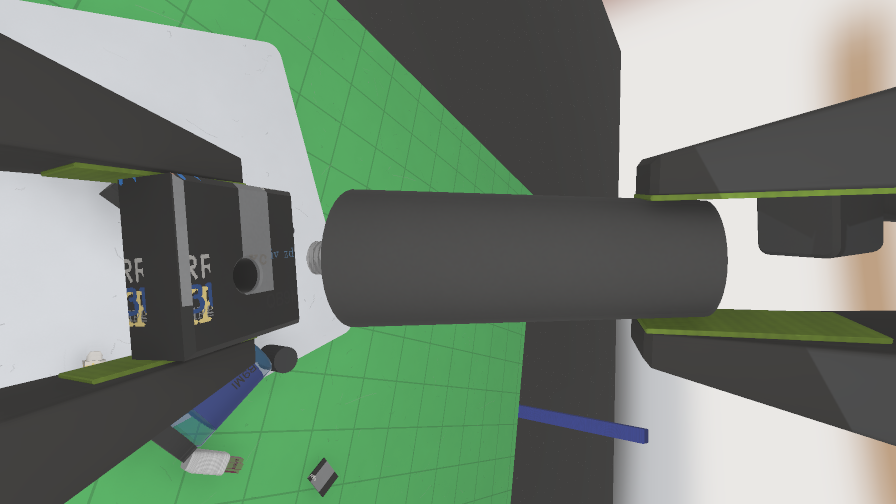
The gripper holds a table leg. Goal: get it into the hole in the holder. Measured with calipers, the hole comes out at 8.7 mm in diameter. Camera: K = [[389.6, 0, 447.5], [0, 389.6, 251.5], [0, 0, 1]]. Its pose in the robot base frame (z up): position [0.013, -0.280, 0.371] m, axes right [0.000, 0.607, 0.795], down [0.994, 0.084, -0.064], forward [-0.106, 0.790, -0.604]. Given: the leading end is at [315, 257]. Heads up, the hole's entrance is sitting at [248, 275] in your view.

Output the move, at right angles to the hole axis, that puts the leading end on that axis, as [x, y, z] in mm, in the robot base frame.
[3.4, 0.4, -0.1]
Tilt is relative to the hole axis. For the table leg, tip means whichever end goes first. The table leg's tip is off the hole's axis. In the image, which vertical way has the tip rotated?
Up
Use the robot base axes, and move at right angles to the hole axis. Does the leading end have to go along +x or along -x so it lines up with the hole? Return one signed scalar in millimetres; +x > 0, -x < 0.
3.4
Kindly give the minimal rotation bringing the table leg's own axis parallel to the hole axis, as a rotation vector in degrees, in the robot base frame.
[2, -2, 1]
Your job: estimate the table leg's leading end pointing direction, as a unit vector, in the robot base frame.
[-0.02, -0.40, -0.92]
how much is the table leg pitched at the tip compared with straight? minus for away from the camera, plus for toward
+1.6°
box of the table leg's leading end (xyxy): [306, 241, 324, 274]
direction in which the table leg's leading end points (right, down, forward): [-0.97, 0.00, 0.24]
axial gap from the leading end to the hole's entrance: 19.1 mm
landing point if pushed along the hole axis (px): [248, 261]
